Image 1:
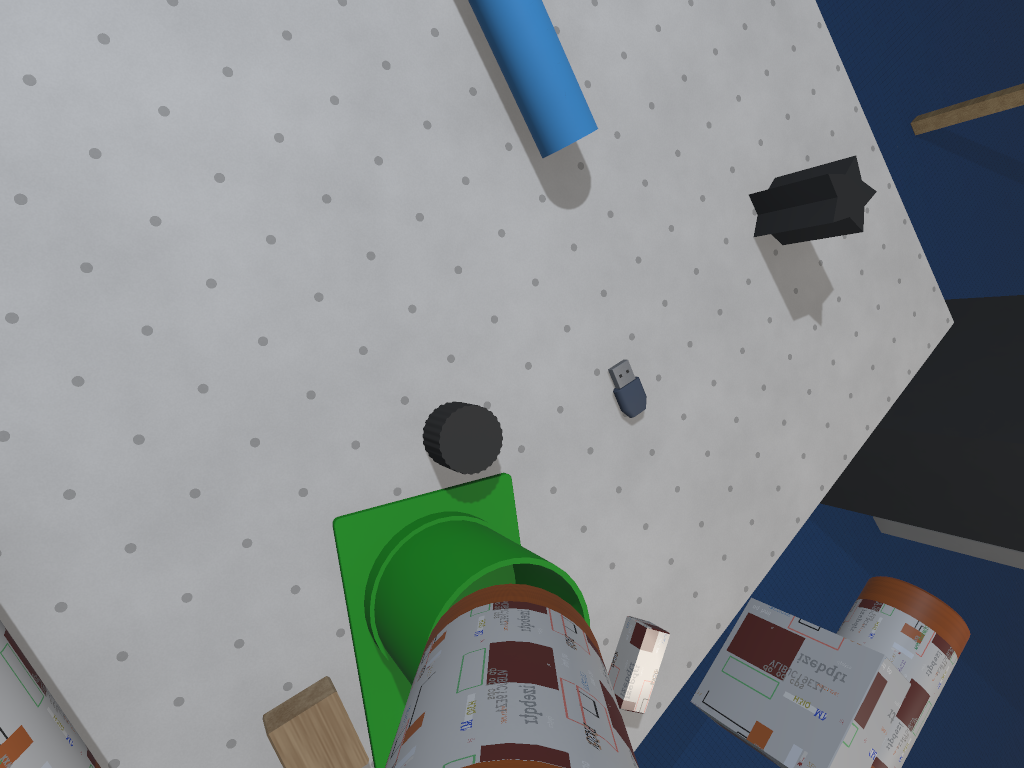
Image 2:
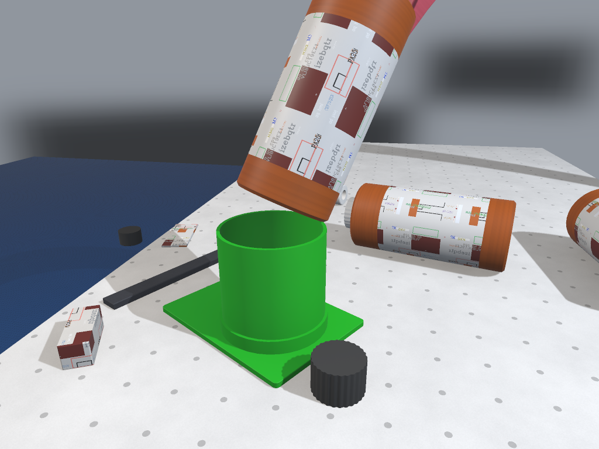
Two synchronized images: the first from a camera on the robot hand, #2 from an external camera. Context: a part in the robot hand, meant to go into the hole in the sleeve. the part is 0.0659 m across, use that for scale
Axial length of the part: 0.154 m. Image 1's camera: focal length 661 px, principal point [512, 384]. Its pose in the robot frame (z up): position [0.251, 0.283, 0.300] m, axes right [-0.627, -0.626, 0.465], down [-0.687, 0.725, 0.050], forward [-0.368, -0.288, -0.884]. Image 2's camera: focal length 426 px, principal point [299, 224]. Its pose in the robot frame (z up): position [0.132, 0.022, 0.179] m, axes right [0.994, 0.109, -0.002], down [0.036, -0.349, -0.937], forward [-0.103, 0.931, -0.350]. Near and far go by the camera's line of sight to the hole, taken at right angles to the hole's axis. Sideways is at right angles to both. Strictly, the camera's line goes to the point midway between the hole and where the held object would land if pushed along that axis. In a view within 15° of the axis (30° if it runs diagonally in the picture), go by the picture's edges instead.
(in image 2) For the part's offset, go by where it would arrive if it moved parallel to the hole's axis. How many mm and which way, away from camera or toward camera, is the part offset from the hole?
4.5 mm away from the camera.
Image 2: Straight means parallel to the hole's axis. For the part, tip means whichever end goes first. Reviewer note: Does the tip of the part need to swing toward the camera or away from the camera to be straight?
The tip needs to swing 14° away from the camera.
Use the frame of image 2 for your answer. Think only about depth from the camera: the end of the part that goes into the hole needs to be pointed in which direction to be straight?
Away from the camera
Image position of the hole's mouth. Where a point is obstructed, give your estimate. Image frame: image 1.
[512, 651]
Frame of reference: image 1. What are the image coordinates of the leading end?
[511, 672]
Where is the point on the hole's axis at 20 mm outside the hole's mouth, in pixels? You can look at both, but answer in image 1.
[537, 673]
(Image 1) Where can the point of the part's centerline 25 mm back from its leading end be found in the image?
[511, 706]
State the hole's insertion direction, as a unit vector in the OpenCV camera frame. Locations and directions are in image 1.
[-0.46, -0.05, 0.88]
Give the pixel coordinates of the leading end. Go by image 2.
[281, 203]
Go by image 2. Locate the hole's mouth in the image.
[271, 227]
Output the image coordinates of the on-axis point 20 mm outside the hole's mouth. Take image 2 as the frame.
[271, 199]
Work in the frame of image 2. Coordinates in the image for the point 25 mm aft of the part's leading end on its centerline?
[296, 168]
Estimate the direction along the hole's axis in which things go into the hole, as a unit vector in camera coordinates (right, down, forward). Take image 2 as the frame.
[0.00, 0.94, 0.35]
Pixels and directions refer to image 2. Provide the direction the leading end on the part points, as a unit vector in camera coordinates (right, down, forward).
[-0.40, 0.92, 0.08]
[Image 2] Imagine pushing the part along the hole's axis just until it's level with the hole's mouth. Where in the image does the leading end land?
[282, 225]
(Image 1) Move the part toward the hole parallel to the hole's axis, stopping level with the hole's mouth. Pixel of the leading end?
[493, 654]
